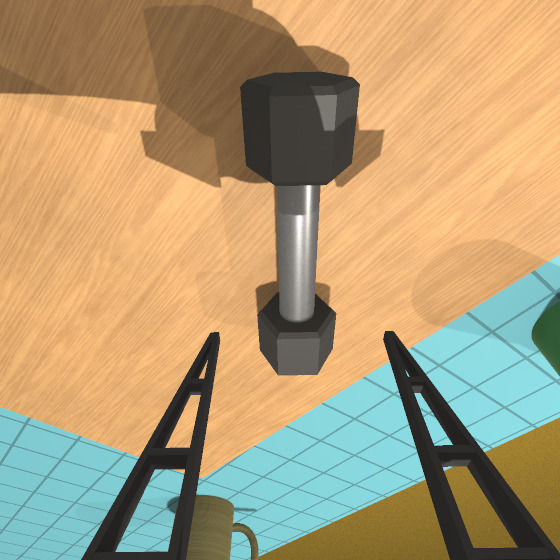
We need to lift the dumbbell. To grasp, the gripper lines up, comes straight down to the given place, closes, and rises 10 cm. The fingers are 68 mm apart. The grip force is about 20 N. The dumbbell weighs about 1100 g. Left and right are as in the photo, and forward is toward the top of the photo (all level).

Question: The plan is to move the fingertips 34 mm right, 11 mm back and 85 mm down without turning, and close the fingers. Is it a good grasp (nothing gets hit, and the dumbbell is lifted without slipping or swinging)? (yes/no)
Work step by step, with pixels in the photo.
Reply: Open fingertips: [293, 249] and [403, 249]
Their height above the table: 23 mm
Way in: a finger hits the dumbbell at [294, 257].
Answer: no
